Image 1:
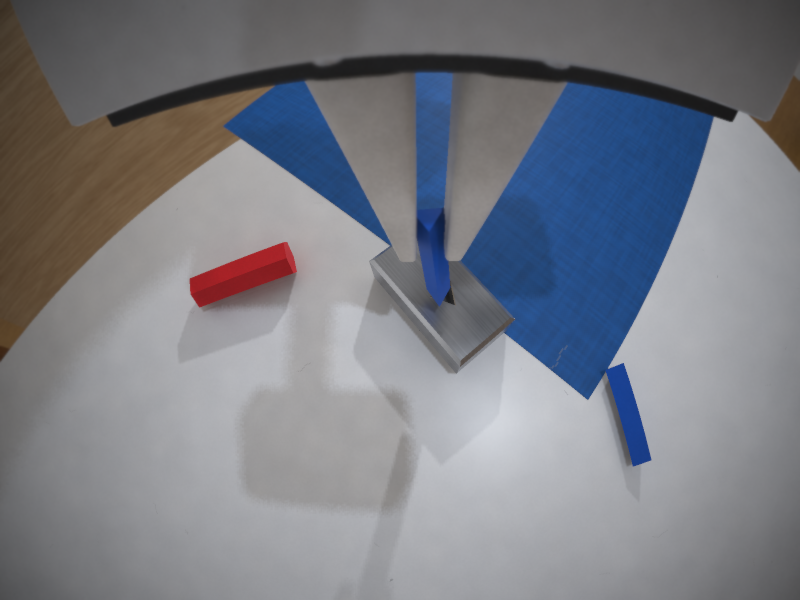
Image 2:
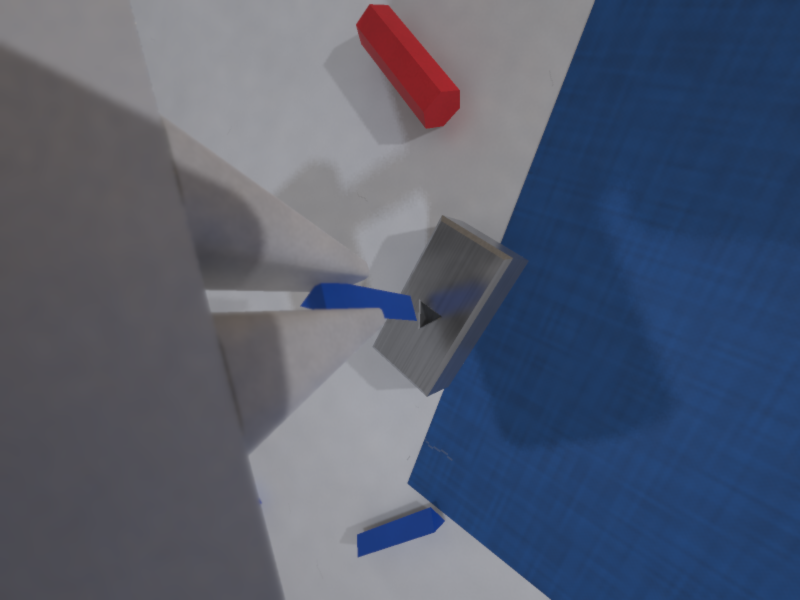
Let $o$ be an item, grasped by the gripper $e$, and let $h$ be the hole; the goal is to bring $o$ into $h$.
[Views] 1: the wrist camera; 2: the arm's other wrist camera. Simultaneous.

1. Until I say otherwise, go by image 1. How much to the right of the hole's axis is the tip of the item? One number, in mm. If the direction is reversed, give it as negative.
-2
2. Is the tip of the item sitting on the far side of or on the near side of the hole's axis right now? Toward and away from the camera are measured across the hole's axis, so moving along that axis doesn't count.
near side
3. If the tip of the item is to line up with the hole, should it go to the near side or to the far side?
far side
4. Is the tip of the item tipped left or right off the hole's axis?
right
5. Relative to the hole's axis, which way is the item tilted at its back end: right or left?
left
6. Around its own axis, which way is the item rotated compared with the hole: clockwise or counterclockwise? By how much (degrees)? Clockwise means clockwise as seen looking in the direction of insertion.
clockwise, 37 degrees
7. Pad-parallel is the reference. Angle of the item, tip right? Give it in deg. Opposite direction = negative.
7
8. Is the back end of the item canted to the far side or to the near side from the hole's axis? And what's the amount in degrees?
far side, 6 degrees
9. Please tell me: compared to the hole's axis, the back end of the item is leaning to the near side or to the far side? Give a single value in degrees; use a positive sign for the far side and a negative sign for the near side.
6
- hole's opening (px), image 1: (445, 294)
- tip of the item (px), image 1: (438, 294)
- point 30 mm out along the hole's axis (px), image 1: (450, 258)
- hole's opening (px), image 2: (426, 315)
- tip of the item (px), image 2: (407, 310)
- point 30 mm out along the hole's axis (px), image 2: (369, 323)
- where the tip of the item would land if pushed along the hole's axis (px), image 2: (418, 309)
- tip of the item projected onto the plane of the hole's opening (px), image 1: (438, 300)
